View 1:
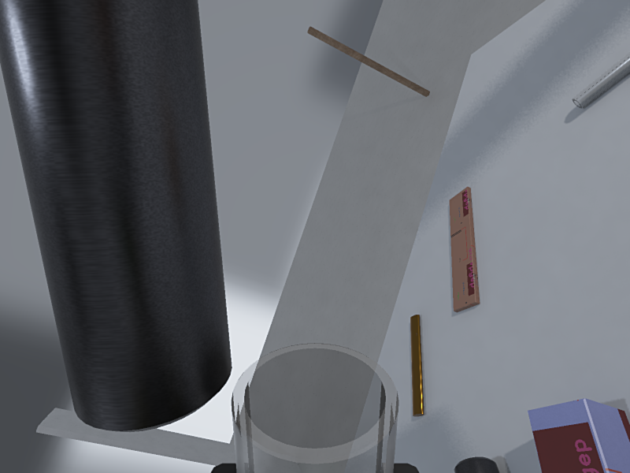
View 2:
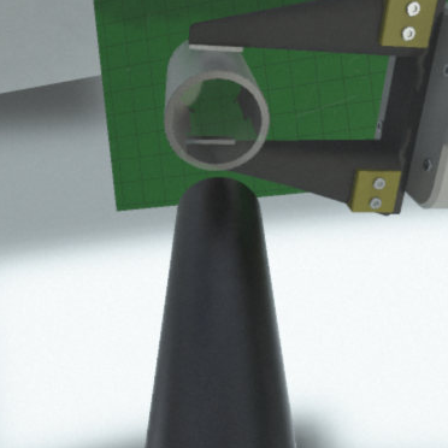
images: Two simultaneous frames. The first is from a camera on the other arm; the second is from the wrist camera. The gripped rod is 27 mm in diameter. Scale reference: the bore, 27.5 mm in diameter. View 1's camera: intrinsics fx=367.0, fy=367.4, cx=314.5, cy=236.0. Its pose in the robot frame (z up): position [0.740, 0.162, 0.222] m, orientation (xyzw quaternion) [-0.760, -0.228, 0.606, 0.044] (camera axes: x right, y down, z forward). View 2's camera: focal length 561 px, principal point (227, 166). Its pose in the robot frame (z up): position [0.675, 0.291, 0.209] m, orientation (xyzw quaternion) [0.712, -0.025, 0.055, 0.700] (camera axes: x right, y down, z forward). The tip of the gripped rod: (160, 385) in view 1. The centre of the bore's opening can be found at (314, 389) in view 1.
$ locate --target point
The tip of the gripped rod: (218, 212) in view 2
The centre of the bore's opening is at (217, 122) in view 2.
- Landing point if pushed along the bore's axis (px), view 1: (161, 397)
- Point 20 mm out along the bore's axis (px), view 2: (222, 145)
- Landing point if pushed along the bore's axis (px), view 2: (218, 208)
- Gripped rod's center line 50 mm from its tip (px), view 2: (219, 313)
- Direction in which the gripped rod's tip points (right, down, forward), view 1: [0.03, 0.97, 0.24]

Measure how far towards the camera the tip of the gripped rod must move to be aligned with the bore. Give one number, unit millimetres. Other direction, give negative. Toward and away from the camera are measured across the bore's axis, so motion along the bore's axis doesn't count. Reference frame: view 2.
29

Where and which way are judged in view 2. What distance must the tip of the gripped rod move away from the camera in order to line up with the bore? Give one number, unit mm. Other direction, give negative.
-29

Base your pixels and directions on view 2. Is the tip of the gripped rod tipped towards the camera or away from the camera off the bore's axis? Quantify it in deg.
Towards, 1 degree

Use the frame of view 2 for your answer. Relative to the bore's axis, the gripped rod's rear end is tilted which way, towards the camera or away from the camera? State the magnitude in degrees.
Away, 1 degree

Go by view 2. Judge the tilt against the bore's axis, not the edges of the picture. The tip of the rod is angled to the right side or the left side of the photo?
It is angled to the right side.

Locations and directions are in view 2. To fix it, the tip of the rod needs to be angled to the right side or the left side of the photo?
It needs to be angled to the left side.
